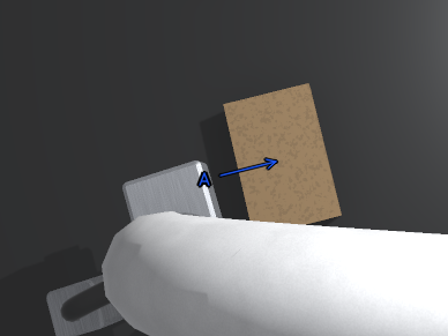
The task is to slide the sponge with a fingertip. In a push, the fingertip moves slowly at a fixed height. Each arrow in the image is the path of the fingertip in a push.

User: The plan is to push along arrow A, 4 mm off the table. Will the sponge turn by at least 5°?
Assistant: No
